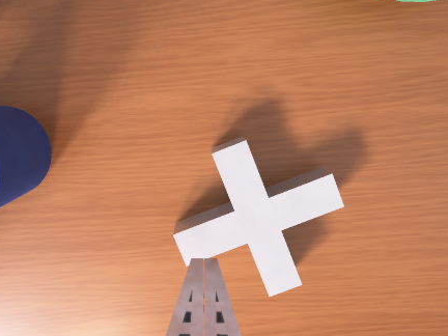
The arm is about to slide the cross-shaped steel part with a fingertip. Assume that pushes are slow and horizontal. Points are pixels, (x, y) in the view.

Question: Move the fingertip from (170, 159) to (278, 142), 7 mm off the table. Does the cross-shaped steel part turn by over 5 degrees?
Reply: Yes.
